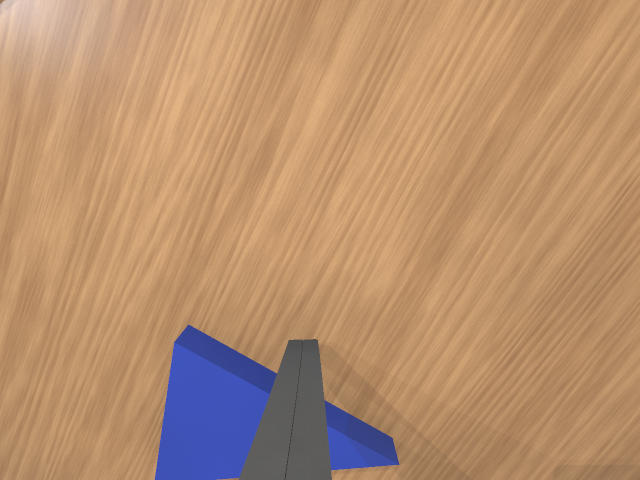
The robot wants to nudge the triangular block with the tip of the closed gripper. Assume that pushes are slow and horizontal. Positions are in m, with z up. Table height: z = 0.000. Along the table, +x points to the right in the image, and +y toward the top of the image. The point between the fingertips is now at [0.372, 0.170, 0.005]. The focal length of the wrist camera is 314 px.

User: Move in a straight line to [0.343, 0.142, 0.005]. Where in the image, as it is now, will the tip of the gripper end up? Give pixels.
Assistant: [240, 398]

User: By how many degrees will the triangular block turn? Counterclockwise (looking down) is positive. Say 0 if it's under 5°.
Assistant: 22
